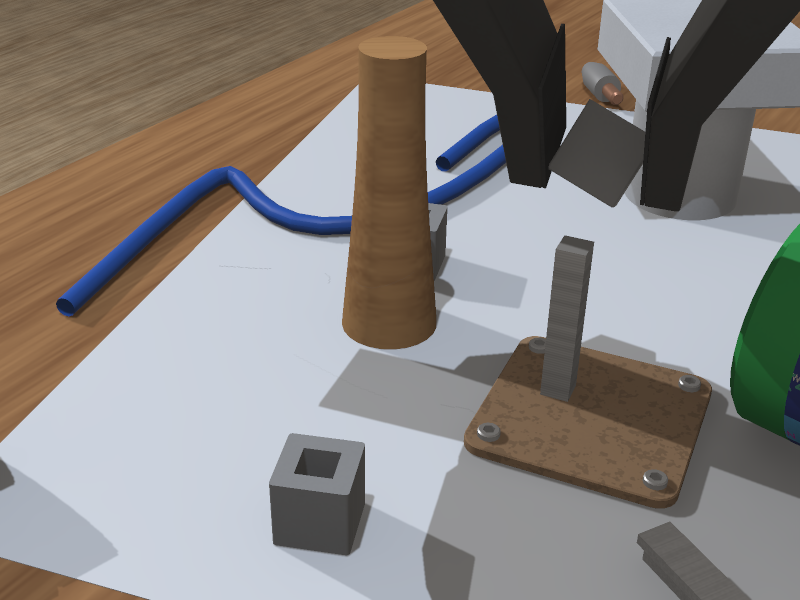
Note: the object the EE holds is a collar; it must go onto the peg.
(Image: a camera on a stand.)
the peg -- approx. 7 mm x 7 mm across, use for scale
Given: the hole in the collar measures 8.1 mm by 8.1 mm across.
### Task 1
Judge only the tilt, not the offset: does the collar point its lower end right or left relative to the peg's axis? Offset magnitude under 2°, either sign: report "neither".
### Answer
left
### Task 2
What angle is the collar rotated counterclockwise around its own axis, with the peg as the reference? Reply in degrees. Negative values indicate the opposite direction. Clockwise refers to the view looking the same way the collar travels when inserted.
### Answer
3
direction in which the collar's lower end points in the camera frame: [-0.50, 0.84, 0.20]
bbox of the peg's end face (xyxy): [555, 235, 594, 255]
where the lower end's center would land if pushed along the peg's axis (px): (575, 245)
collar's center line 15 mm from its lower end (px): (619, 128)
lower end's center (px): (581, 188)
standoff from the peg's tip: 14.3 mm
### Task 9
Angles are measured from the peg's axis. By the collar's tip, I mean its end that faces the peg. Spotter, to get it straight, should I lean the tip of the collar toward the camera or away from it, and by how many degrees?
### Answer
Away from the camera, 24°
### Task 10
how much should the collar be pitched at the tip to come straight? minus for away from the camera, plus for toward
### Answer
-24°
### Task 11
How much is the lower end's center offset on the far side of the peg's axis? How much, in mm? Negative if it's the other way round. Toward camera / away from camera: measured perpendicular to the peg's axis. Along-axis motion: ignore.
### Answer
0.1
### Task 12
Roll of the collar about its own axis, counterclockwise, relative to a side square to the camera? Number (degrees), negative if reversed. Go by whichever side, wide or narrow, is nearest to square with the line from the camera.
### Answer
-3
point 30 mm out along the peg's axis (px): (589, 121)
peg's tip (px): (575, 245)
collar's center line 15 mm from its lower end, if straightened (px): (589, 124)
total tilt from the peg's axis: 34°
